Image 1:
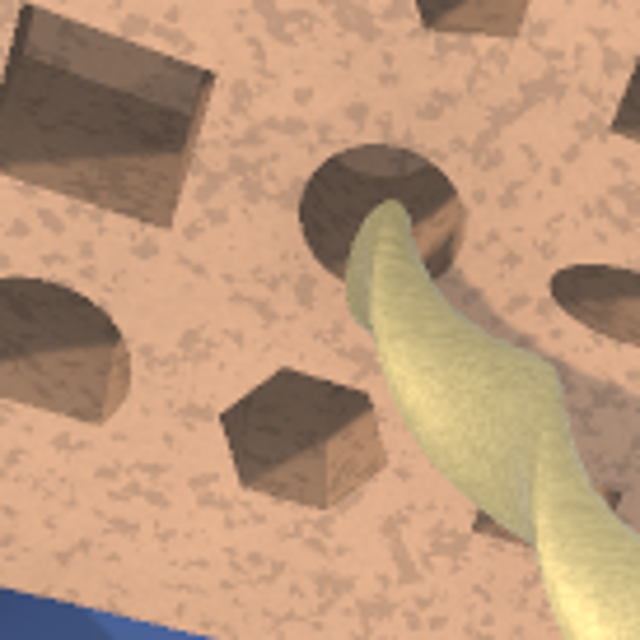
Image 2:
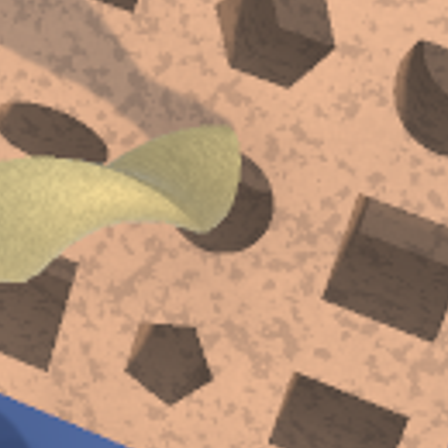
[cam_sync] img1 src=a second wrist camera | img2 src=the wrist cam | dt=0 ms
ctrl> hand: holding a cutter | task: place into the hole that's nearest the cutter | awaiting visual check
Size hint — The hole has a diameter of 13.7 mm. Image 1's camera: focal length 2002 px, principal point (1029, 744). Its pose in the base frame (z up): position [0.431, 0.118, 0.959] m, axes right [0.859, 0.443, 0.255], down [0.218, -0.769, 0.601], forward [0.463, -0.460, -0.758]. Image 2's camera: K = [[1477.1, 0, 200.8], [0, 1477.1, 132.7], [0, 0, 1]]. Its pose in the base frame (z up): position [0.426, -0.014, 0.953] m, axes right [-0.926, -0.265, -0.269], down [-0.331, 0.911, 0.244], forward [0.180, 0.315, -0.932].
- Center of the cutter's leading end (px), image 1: (379, 265)
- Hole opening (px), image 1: (383, 220)
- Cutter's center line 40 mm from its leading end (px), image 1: (581, 530)
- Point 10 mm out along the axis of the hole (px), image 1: (384, 269)
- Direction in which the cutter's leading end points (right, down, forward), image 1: [-0.56, -0.64, 0.53]
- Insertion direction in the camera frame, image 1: [-0.26, -0.60, 0.76]
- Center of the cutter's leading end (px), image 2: (219, 175)
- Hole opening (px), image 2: (219, 200)
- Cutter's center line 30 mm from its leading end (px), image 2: (52, 212)
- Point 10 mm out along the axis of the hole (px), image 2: (197, 225)
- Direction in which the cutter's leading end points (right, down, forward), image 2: [0.59, -0.11, 0.80]
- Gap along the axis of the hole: 1.2 mm
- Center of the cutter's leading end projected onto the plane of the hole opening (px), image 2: (222, 172)
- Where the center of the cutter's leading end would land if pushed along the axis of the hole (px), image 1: (378, 259)
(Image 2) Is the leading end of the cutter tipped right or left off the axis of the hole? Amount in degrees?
Right, 20.9°
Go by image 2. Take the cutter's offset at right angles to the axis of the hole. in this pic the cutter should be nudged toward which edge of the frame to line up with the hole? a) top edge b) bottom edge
b
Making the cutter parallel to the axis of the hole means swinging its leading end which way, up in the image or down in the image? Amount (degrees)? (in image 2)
Up, 5.6°
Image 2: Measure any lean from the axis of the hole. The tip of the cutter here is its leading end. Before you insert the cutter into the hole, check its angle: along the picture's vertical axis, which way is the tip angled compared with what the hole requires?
Down
